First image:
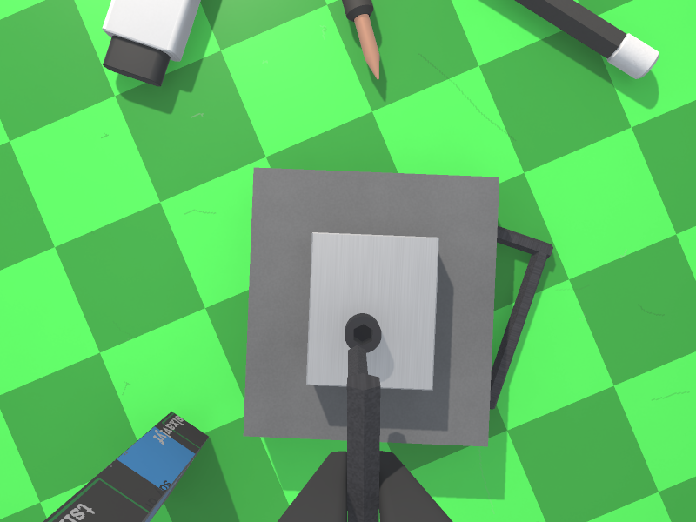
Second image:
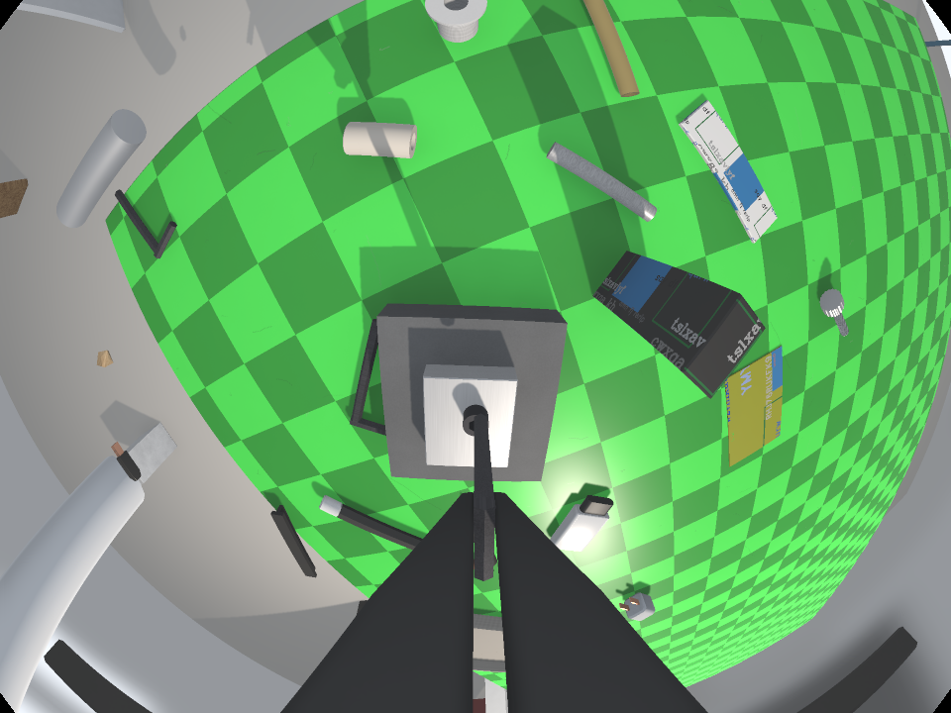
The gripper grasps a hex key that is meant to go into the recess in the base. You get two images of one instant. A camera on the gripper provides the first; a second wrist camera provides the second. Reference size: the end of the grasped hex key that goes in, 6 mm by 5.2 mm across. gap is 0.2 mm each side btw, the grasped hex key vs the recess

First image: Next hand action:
Swing the hex key's rear end 12° up in the image, pivoting on its tip. Twist it 2° clockwise, as seen from its rear end. Move the hex key 1.9 mm right and 5.2 mm up in the image. Then push it straight in.
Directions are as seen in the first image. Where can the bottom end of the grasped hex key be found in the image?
[356, 354]
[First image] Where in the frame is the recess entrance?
[363, 334]
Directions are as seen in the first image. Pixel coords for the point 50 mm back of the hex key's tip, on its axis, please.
[361, 457]
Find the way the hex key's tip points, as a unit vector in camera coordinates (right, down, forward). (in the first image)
[0.00, -0.21, 0.98]
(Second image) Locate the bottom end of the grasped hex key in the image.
[480, 419]
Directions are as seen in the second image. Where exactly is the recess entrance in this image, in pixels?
[475, 425]
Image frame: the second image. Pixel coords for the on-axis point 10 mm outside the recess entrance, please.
[476, 440]
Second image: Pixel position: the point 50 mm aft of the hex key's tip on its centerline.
[483, 485]
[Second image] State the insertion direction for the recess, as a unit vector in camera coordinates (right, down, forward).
[0.00, -0.41, 0.91]
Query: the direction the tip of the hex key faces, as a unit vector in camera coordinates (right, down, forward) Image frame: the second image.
[0.00, -0.21, 0.98]
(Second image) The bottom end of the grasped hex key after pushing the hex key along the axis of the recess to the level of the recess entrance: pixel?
[480, 415]
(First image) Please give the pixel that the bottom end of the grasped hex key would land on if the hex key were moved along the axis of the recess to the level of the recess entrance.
[356, 352]
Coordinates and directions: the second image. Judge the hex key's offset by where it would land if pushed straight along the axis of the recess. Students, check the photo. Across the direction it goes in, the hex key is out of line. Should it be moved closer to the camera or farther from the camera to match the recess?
Farther
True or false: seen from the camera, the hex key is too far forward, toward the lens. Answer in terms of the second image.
True
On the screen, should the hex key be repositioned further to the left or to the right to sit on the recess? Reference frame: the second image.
It should be repositioned further to the left.
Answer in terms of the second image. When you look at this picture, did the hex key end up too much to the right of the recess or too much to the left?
right
